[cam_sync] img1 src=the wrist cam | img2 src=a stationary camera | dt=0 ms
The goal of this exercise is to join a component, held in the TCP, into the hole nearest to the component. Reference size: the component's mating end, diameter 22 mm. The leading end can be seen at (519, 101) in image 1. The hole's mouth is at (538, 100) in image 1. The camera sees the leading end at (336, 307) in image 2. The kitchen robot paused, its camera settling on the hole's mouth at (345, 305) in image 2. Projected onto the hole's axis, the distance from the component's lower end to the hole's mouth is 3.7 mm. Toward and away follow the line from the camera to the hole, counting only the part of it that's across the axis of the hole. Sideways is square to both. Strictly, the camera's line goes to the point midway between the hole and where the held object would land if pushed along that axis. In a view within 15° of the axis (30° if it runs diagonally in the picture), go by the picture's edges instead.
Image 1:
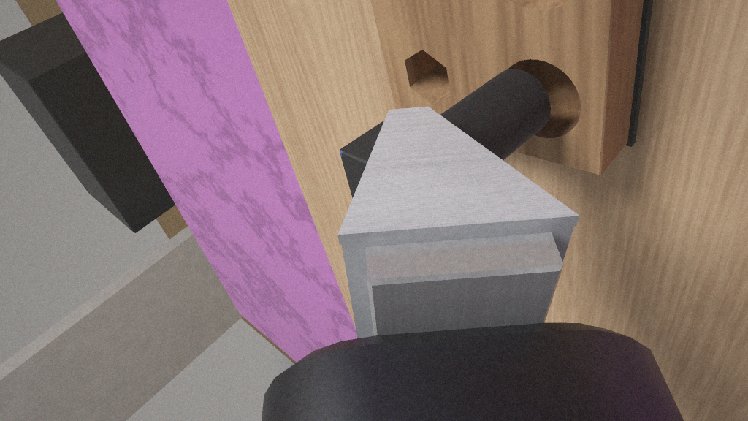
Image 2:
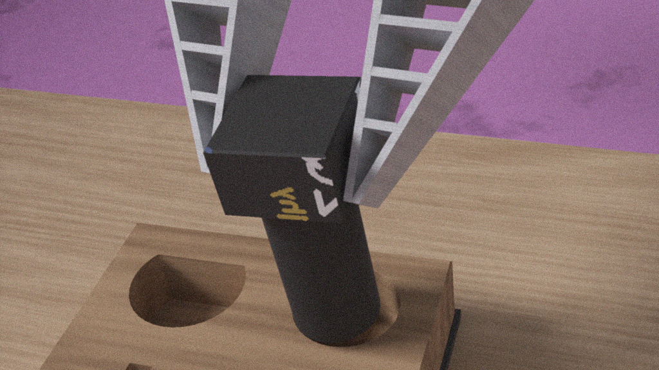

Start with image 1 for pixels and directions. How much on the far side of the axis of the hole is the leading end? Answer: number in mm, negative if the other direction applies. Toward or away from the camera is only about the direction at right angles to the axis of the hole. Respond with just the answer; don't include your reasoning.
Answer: +2
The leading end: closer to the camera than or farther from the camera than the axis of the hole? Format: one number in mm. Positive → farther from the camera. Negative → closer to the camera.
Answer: +2
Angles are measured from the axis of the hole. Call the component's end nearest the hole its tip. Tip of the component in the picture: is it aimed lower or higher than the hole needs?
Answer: lower
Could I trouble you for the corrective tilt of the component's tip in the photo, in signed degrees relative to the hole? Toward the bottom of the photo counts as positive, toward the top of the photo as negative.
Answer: -5°
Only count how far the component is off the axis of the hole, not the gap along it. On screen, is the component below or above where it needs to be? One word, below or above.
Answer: above
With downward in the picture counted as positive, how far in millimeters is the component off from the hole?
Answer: -4 mm
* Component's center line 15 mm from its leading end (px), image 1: (490, 123)
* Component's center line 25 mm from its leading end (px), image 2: (317, 237)
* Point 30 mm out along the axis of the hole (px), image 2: (332, 217)
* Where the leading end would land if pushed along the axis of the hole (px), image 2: (338, 318)
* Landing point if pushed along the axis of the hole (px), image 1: (525, 96)
